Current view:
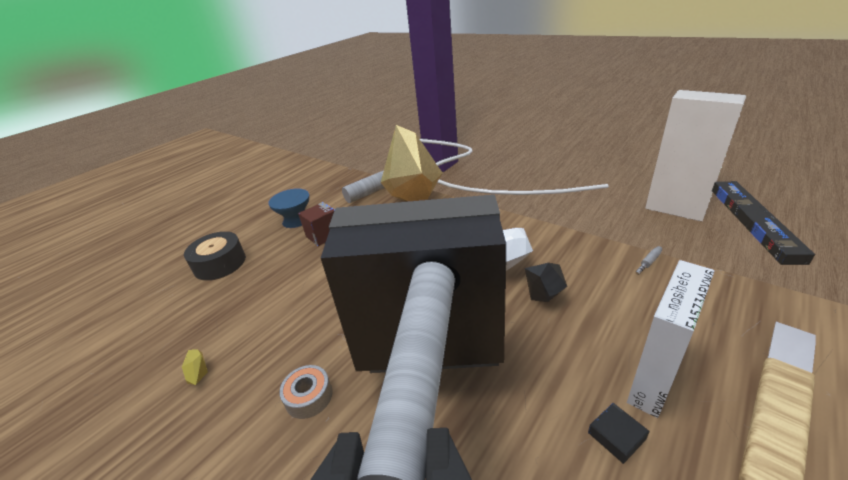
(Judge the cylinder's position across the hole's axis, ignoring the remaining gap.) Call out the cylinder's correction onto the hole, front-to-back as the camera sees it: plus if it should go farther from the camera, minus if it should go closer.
+3.8 mm
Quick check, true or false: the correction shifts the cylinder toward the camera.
False
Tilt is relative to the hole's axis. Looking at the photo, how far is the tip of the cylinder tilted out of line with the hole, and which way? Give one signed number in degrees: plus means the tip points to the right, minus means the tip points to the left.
9°
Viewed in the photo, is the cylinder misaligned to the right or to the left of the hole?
Left
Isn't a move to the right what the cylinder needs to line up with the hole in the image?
Yes
